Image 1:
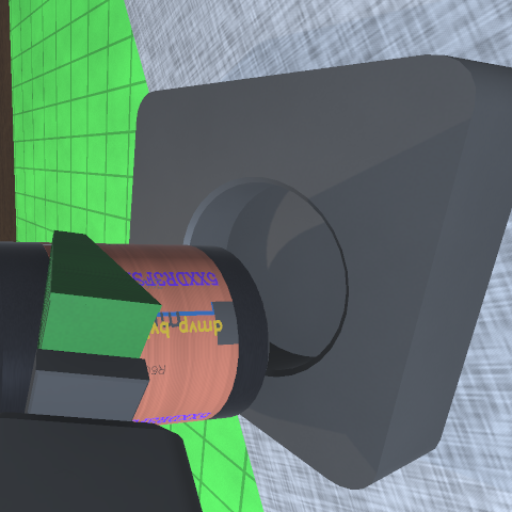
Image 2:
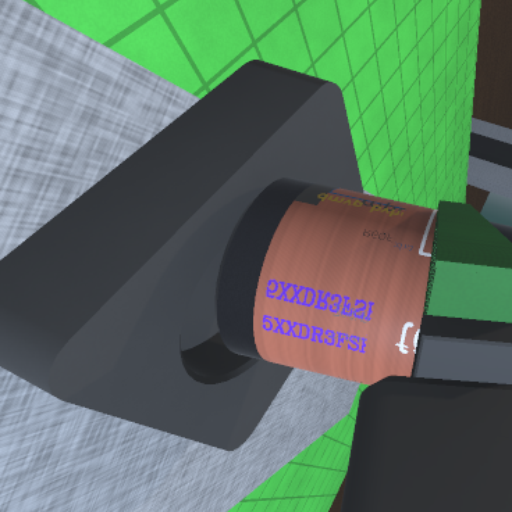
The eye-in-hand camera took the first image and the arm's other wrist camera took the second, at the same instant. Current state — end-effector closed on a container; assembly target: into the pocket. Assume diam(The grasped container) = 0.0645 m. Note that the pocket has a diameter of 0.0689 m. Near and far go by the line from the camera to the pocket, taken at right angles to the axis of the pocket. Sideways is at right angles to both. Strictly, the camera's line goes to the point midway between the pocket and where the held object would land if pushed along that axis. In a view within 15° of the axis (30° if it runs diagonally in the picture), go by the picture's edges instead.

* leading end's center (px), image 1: (213, 328)
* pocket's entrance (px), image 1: (247, 276)
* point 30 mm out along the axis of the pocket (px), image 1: (183, 287)
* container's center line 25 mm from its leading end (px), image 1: (154, 331)
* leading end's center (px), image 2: (268, 262)
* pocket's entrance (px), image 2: (260, 294)
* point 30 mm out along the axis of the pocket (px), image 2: (325, 322)
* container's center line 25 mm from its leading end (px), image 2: (334, 277)
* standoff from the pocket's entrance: 7.8 mm
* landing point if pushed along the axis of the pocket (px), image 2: (250, 255)
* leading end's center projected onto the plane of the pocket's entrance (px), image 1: (228, 325)
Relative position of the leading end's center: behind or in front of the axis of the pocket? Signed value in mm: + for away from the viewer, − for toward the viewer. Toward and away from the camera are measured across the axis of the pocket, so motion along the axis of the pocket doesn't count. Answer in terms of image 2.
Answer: -19.4
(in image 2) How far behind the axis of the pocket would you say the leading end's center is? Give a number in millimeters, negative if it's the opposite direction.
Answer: -19.4
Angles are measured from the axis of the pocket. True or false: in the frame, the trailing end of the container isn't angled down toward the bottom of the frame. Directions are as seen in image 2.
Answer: True
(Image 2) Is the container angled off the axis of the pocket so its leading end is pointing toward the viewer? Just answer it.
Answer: yes
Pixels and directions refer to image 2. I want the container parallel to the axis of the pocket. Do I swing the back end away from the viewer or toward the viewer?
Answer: toward
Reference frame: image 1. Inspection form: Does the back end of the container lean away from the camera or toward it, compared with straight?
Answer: The back end leans 8° away from the camera.
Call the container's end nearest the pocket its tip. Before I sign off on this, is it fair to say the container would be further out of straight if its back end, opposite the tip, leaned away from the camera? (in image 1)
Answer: Yes
